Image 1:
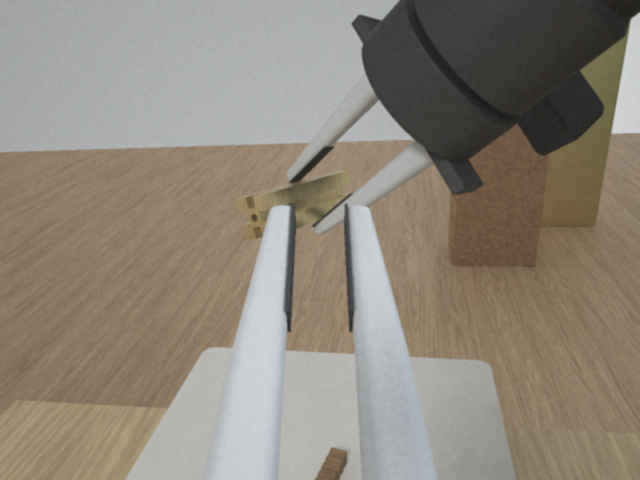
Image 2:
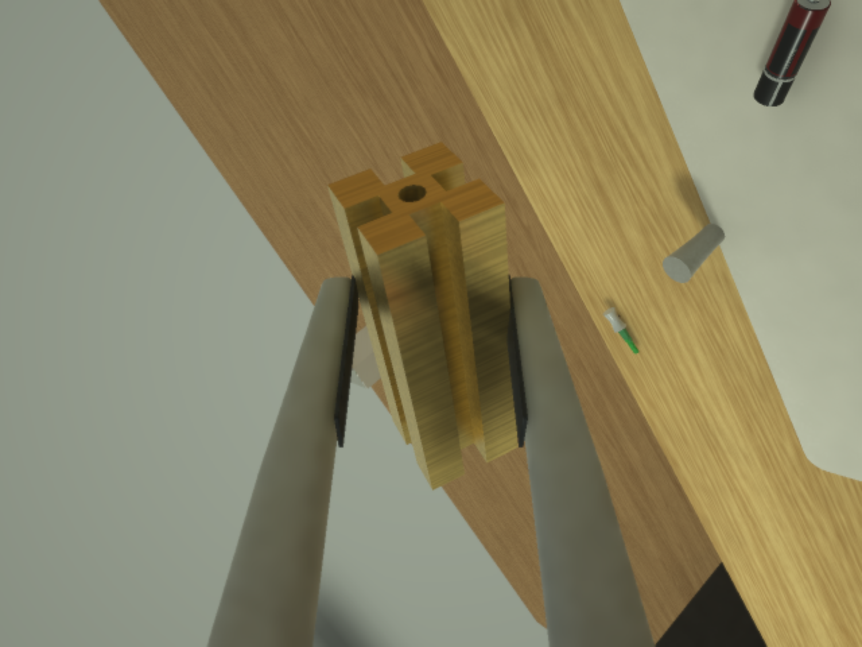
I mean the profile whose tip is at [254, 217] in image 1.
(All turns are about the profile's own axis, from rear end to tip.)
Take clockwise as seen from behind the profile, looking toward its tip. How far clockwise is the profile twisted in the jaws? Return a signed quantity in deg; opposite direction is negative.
-26

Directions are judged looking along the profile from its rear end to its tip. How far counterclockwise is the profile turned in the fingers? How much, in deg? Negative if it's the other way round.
26

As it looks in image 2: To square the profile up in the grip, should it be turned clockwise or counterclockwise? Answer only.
clockwise
